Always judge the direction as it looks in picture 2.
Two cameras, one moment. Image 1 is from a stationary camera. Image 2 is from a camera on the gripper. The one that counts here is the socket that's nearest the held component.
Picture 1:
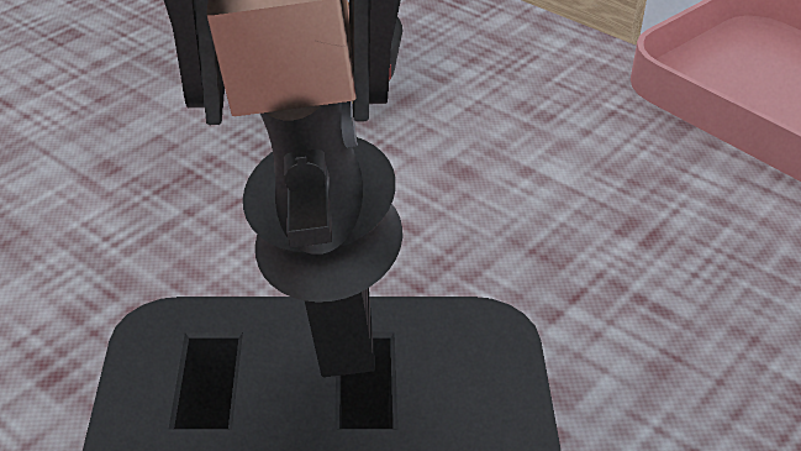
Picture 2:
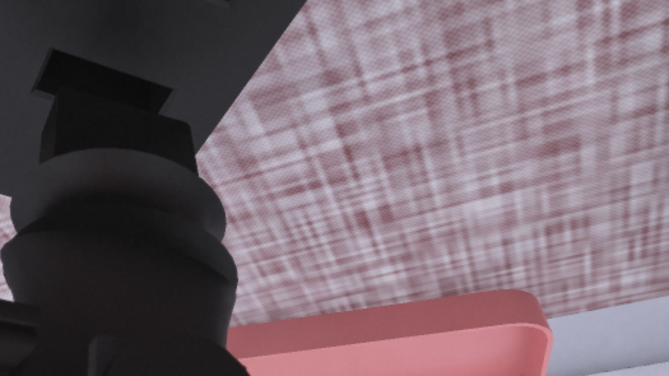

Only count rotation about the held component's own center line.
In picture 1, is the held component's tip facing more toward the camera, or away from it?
Away
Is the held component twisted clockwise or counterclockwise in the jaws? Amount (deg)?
0.0 degrees
